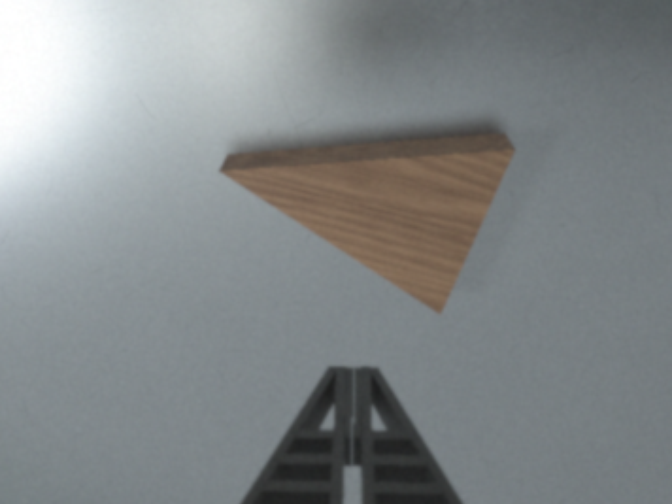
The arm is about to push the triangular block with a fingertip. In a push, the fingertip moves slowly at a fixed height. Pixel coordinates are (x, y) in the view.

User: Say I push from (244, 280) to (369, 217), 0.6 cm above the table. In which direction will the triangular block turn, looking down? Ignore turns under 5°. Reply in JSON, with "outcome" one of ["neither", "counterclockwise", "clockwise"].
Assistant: {"outcome": "neither"}
